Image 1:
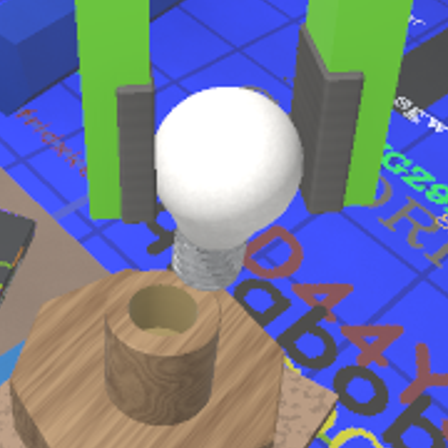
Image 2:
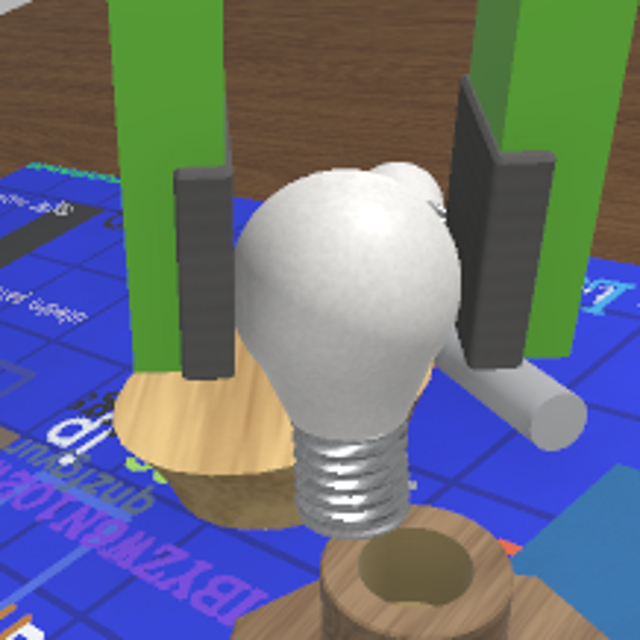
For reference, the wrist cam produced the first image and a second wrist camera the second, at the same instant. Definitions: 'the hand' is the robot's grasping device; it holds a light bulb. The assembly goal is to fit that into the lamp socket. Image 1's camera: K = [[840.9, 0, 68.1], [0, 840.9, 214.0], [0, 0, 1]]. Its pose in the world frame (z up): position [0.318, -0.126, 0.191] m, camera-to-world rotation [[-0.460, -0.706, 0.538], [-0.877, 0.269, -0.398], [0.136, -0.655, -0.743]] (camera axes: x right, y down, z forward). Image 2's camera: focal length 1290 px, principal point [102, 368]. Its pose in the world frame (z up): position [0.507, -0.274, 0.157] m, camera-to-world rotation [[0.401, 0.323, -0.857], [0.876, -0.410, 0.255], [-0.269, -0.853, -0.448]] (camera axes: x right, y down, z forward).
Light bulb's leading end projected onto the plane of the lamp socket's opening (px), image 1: [201, 304]
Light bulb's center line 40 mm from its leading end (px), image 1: [233, 120]
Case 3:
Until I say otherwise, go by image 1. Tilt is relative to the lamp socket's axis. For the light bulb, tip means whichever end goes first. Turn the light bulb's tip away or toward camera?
toward
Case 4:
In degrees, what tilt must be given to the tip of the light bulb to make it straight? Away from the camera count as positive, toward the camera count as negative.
-9.4°
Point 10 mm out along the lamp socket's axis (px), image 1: [165, 275]
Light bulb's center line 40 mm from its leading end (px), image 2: [339, 201]
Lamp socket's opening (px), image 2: [415, 566]
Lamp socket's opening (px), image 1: [163, 309]
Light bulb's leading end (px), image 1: [205, 264]
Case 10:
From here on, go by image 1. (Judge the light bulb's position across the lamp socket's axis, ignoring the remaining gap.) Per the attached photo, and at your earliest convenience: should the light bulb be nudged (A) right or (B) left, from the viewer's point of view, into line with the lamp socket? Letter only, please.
B
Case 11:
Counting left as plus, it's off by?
-7.8 mm
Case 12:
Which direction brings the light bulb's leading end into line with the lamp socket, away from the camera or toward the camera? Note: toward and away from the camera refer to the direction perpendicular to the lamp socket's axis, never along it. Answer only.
Toward
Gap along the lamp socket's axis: 11.5 mm
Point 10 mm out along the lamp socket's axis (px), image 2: [417, 508]
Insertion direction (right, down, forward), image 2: [0.11, 0.81, 0.58]
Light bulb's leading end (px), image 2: [352, 510]
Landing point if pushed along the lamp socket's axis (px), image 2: [352, 577]
